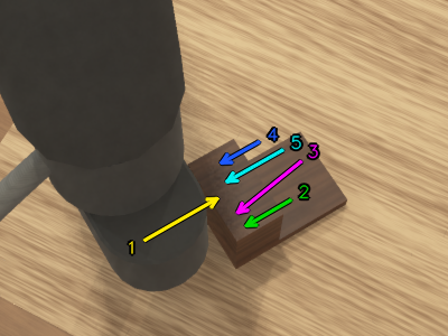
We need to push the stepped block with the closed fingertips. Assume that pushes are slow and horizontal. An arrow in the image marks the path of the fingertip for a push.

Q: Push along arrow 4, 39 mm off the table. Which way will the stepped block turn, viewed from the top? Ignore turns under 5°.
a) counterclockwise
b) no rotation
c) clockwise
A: a
